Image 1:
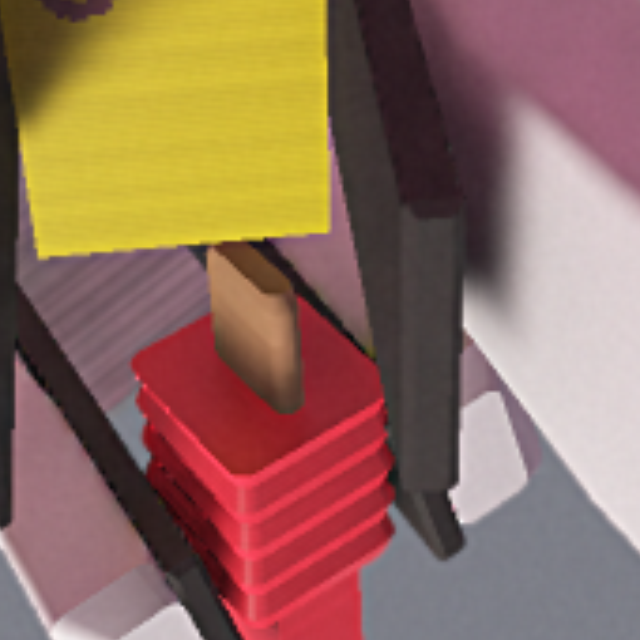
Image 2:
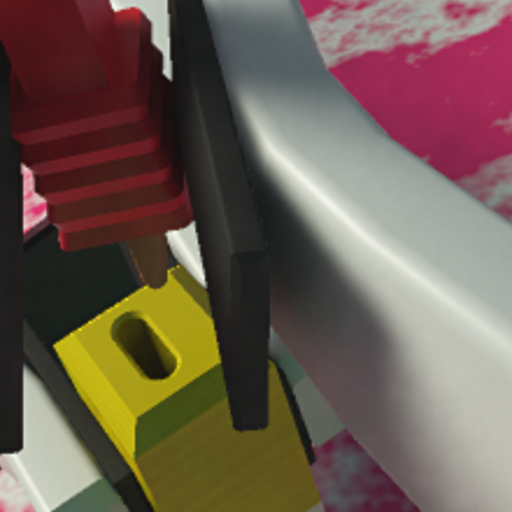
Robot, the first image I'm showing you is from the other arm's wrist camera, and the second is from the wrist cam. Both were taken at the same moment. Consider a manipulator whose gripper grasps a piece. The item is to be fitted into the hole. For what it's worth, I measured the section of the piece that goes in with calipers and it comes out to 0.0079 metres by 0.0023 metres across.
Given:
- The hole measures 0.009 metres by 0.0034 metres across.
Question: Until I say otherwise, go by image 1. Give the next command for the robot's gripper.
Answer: Tilt the piece's rear end 3° farther from the camera, pivoting on its tip. Twist it 31° counterclockwise, as seen from its rear end. Move the piece 5 mm left and 1 mm farther from the camera. Then guide it straight in.
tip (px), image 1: [250, 263]
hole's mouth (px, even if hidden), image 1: [162, 167]
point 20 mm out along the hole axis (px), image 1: [183, 392]
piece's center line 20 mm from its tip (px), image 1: [268, 486]
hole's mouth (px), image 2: [144, 345]
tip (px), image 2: [158, 263]
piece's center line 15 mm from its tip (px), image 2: [109, 145]
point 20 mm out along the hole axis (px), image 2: [81, 203]
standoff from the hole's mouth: 7 mm
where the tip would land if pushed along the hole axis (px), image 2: [176, 309]
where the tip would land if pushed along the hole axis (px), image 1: [245, 179]
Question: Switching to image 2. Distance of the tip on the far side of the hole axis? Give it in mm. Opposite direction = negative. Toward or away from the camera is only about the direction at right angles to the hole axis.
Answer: +3
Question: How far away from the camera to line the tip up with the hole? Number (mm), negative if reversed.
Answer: -3
